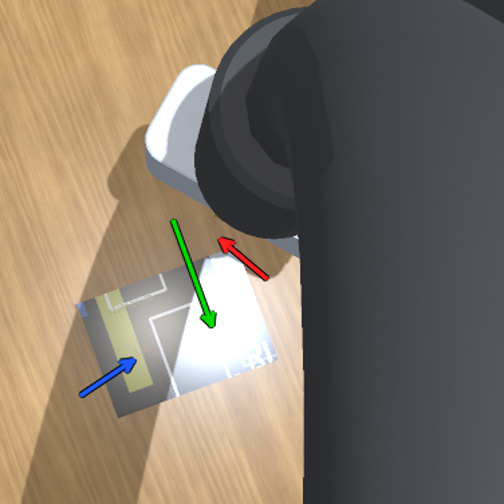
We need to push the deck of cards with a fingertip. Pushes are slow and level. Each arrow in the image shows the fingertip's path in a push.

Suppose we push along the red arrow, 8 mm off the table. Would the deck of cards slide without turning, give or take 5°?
No
